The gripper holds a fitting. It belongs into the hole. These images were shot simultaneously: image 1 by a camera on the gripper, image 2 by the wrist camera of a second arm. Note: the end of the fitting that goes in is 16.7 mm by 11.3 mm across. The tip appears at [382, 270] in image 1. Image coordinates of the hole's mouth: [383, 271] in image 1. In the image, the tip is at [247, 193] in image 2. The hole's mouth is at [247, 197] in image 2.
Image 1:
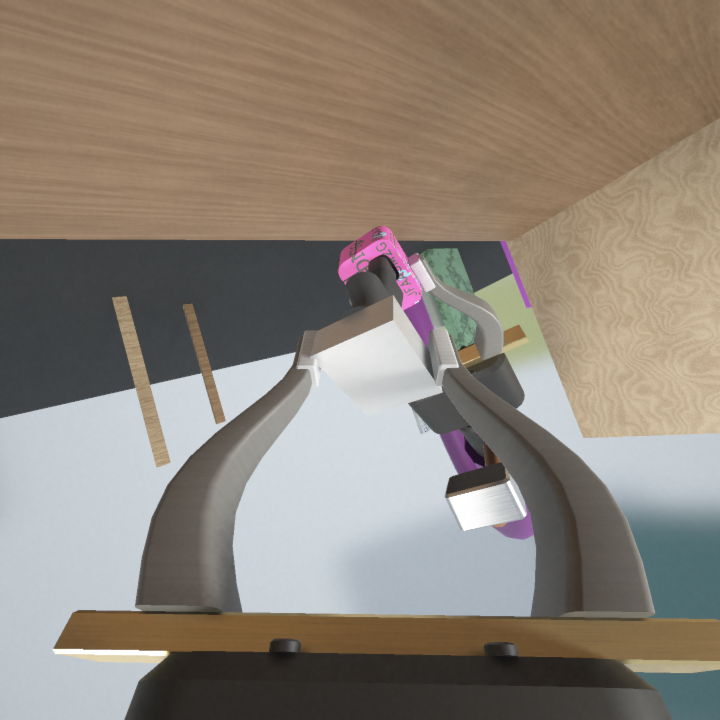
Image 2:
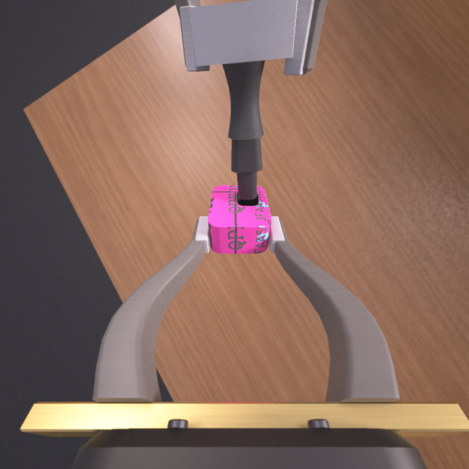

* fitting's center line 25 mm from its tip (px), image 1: [381, 295]
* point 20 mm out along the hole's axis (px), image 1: [385, 289]
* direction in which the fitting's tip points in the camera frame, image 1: [0.07, -0.69, 0.72]
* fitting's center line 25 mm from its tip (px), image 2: [246, 152]
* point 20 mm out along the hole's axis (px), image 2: [249, 166]
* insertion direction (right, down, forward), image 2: [0.00, 0.76, 0.64]
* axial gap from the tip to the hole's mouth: 2.4 mm
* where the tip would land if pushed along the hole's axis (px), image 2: [247, 196]
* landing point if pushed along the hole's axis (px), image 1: [382, 268]
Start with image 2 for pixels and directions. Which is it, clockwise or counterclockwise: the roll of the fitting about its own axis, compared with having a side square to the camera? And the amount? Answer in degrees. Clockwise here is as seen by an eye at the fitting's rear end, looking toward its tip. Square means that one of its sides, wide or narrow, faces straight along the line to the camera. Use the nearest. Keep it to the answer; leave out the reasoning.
counterclockwise, 0.2°
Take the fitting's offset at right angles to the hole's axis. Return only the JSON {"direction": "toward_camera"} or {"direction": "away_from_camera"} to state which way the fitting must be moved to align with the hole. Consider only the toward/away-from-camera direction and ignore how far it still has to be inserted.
{"direction": "toward_camera"}
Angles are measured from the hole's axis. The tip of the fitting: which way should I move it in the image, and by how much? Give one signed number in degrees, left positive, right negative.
4.1°
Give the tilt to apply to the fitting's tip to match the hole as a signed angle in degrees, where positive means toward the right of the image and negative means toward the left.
-4.1°
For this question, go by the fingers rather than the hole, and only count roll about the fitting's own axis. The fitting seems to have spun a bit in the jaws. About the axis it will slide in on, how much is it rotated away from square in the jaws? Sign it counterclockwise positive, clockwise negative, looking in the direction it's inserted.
31.1°
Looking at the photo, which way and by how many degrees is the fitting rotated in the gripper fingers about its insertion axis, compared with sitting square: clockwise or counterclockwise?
counterclockwise, 31.1°
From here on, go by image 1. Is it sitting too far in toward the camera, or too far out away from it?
Too far in toward the camera
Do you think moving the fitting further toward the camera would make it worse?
Yes
